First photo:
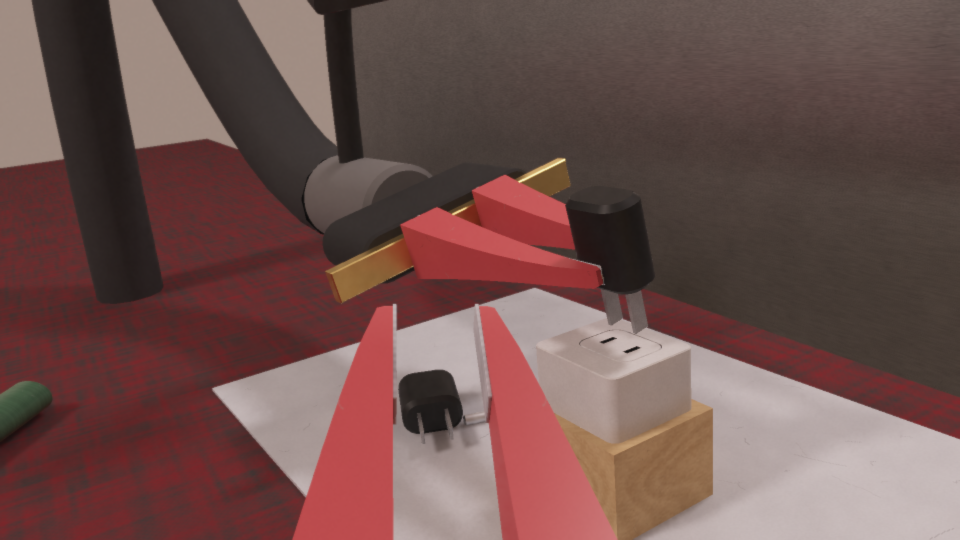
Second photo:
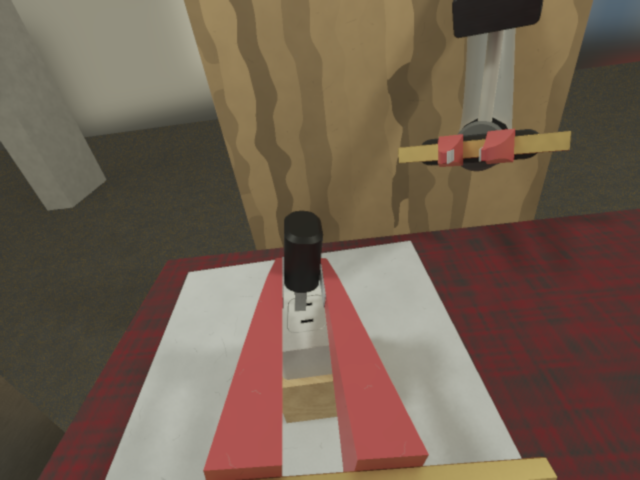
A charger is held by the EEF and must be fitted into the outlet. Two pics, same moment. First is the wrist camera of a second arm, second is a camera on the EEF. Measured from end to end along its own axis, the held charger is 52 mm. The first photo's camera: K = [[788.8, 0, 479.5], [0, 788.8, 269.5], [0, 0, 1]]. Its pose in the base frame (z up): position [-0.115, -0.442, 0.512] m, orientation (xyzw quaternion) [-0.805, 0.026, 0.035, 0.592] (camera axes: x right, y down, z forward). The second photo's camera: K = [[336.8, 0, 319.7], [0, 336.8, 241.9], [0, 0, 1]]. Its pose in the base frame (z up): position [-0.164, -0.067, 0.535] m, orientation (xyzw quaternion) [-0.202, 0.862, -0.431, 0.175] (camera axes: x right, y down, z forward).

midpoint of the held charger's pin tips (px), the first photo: [628, 326]
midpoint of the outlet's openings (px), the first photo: [619, 344]
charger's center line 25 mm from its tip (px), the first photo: [615, 265]
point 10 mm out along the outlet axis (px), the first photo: [618, 319]
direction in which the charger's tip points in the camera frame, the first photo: [0.25, 0.89, 0.38]
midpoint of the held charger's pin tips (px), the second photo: [299, 302]
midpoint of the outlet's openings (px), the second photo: [306, 312]
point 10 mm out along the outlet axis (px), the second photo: [303, 300]
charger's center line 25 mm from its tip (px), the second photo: [301, 267]
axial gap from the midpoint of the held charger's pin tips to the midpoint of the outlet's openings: 7.1 mm
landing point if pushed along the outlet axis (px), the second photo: [301, 311]
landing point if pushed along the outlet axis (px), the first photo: [628, 344]
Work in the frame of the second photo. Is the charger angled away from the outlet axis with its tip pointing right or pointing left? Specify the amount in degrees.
11° left
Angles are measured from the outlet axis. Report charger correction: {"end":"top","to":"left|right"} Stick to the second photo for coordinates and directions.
{"end":"top","to":"left"}
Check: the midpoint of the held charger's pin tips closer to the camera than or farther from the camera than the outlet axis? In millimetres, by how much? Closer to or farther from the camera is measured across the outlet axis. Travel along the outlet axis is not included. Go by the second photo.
2.1 mm farther
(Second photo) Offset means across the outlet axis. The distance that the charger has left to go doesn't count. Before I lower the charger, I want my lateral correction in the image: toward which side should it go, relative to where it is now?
The right.
